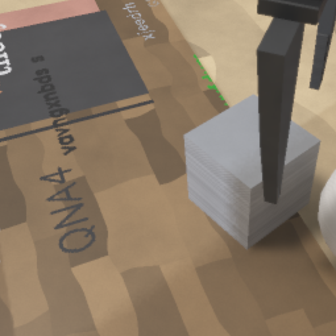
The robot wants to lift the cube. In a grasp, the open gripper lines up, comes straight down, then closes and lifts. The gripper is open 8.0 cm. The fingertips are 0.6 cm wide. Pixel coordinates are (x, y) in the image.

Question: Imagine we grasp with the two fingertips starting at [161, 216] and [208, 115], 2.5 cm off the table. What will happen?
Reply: It slips out as the fingers close.
